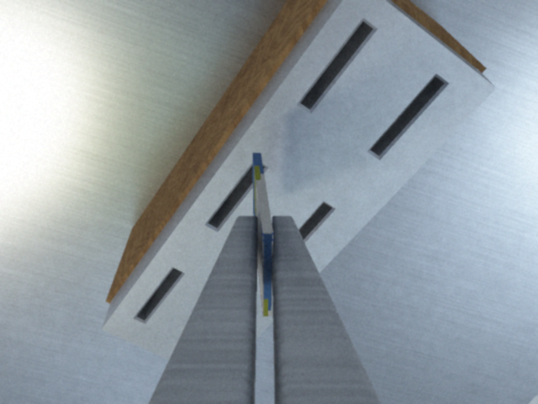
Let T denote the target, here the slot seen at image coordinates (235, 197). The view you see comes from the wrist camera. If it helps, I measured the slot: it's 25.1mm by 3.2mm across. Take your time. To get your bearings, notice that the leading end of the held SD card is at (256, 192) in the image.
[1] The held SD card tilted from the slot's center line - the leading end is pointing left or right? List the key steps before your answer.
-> Leading end at (256, 192)
30 mm back along its center line: (266, 271)
If it were straight, that would be at (254, 265)
The difference has a component of 12.3 px right
At about 4.68 px/mm, that's 12.3 / 4.68 = 2.6 mm
Its rear end leans asin(2.6 / 30) = 5° that way, so its leading end points left
Answer: left
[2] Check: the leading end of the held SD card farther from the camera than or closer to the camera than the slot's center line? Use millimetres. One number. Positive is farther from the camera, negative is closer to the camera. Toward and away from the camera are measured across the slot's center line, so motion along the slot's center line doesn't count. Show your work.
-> Leading end at (256, 192), slot at (235, 197)
Gap along the axis ≈ 11.2 mm
Pushed straight in, it lands at (257, 171)
Its miss has a component of 26.7 px closer to the camera
Scale that way ≈ 3.08 px/mm
Offset = 26.7 / 3.08 = 8.7 mm
Answer: -8.7
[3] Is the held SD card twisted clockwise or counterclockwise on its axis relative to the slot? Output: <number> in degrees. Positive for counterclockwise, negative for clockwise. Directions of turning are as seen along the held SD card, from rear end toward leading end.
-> 35
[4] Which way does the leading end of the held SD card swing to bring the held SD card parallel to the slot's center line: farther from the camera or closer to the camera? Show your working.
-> If it were straight, the held SD card would be seen about 31° from end-on
It's seen about 34° from end-on
Its rear end leans 34 - 31 = 3° farther from the camera, so its leading end points closer to the camera
Answer: farther
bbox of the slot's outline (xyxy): [207, 162, 265, 229]
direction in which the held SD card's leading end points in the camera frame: [-0.08, -0.58, 0.81]
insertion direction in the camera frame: [0.00, -0.53, 0.85]
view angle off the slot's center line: 32°
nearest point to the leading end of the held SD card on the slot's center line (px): (233, 219)
